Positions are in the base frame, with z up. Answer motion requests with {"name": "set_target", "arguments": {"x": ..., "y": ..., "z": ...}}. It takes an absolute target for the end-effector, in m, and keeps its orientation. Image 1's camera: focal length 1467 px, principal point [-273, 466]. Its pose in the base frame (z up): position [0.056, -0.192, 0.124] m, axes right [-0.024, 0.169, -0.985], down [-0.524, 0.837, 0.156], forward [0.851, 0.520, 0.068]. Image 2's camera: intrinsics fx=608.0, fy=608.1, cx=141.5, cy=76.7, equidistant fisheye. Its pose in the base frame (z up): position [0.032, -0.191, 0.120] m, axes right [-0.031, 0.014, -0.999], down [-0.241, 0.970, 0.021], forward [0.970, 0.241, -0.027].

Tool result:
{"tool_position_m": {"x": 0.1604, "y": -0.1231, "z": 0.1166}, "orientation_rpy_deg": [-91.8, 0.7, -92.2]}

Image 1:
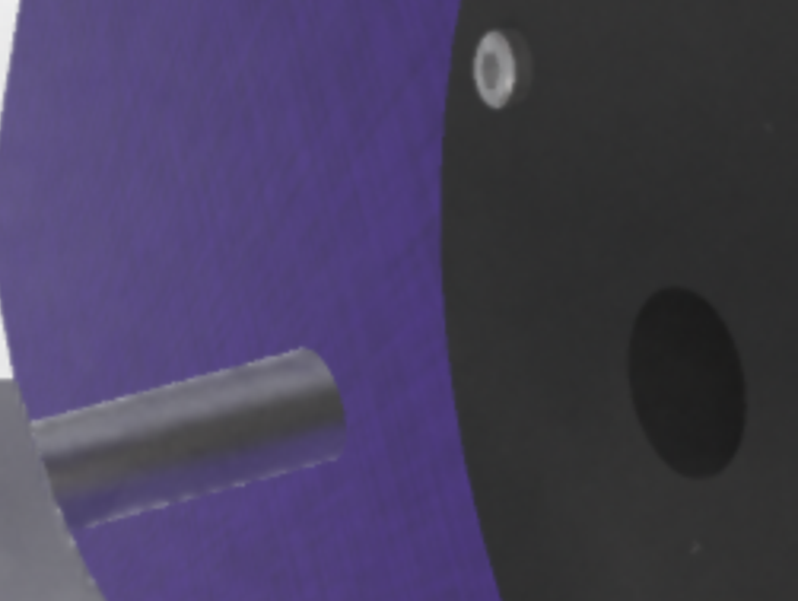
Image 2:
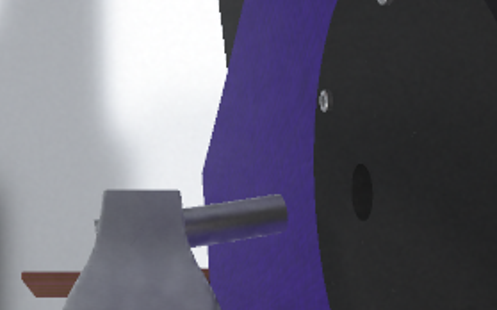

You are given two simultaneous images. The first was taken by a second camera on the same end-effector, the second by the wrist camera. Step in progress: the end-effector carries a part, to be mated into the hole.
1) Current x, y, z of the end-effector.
{"x": 0.1604, "y": -0.1231, "z": 0.1166}
